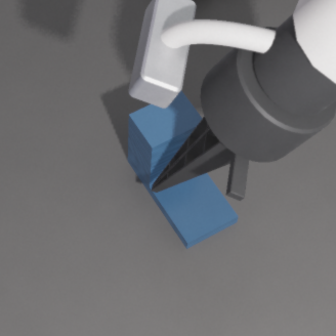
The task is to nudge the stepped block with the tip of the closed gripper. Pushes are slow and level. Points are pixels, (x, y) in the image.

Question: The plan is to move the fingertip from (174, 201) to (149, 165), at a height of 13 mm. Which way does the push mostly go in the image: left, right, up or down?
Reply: up

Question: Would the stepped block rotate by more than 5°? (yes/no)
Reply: yes
